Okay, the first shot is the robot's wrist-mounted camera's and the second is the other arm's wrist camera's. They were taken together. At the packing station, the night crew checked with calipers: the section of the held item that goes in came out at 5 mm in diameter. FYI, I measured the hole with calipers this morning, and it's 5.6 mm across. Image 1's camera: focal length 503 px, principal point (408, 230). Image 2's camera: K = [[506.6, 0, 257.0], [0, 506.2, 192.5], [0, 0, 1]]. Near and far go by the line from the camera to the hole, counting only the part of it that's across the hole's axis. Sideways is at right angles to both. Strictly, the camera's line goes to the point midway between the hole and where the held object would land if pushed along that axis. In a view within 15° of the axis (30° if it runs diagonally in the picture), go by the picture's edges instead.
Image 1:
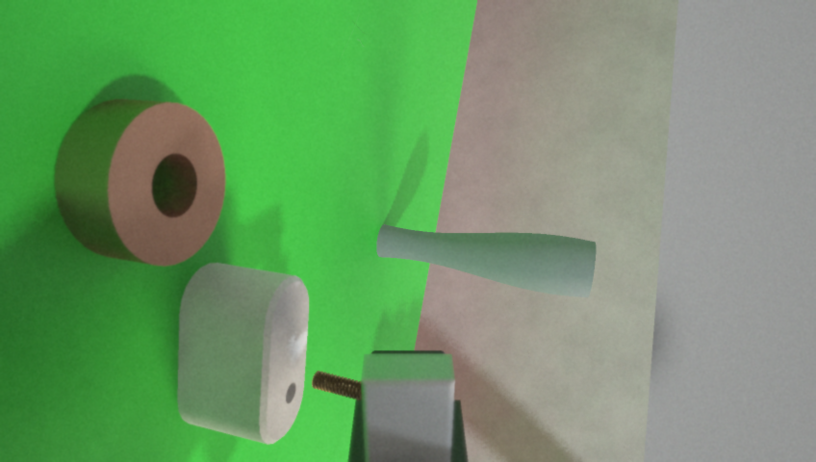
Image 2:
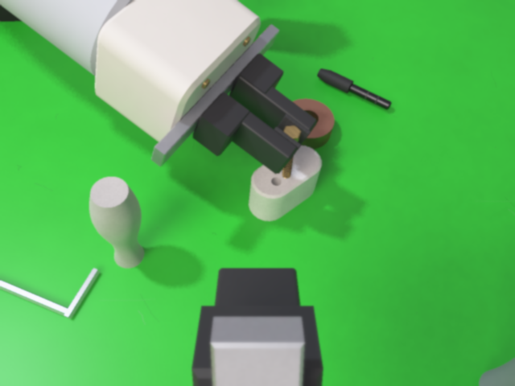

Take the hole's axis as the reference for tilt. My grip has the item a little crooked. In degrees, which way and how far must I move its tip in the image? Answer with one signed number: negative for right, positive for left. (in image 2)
3°

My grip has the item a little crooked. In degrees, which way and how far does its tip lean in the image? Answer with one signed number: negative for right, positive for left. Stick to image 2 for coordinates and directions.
-3°

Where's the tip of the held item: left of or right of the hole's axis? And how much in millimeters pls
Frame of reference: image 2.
Right, 5 mm

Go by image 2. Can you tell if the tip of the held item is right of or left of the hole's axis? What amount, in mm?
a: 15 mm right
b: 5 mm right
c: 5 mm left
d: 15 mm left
b

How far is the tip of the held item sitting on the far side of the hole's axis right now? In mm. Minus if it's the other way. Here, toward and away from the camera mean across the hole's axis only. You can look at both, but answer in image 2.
+1
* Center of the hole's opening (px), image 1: (290, 393)
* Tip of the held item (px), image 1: (315, 379)
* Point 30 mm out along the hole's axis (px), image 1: (397, 417)
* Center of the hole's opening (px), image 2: (276, 181)
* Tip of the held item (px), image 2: (286, 175)
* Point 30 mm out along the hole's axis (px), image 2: (282, 147)
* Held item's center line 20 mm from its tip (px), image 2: (289, 151)
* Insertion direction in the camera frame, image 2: [-0.07, 0.55, 0.83]
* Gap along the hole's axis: 6 mm
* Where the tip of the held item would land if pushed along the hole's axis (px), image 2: (285, 181)
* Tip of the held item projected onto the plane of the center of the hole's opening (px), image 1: (296, 375)
